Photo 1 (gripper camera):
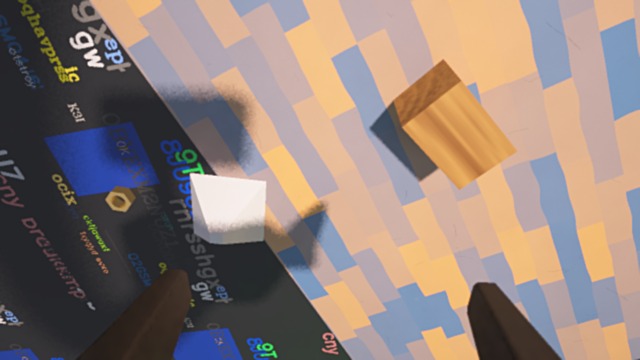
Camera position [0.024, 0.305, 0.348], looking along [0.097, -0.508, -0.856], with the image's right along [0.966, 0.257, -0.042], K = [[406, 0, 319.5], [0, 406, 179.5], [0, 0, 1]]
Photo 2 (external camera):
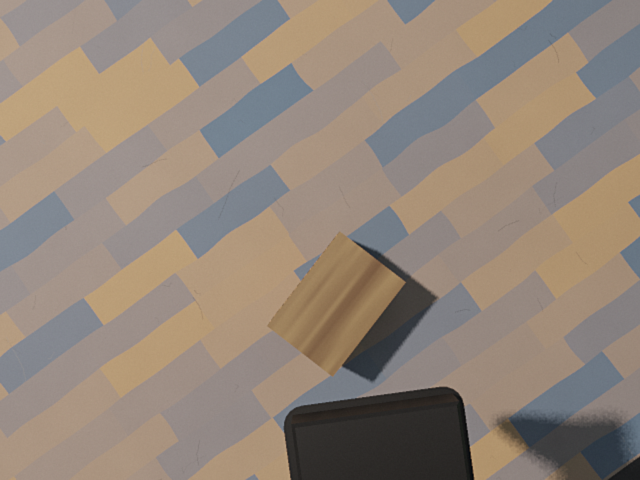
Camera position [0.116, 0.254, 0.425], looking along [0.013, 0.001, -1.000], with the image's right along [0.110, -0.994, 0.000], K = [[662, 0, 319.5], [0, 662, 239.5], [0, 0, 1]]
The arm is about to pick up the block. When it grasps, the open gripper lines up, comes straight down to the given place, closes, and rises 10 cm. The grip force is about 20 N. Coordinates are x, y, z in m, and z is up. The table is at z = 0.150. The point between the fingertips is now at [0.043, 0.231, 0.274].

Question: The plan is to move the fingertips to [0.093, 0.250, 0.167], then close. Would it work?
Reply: Yes.

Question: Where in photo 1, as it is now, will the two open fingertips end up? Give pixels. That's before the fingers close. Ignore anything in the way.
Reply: [372, 112] and [525, 116]

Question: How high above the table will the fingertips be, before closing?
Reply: 0.017 m

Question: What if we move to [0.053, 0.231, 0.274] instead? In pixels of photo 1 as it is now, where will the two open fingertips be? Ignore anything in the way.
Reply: [230, 293] and [508, 305]

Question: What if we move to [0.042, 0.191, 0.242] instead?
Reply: [204, 293] and [395, 301]

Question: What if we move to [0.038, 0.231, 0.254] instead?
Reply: [195, 231] and [435, 240]

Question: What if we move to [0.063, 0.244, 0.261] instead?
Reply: [285, 231] and [552, 241]
